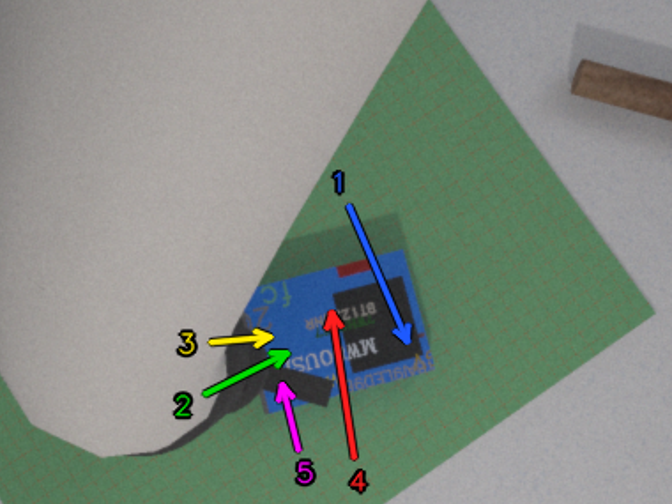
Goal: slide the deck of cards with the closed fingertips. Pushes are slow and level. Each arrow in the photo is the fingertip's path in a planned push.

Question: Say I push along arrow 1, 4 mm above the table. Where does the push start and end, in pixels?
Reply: From (349, 206) to (407, 341)

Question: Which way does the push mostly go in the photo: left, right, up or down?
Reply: down

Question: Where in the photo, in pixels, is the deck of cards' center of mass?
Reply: (334, 331)

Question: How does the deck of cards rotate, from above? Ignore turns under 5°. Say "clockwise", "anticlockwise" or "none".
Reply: clockwise
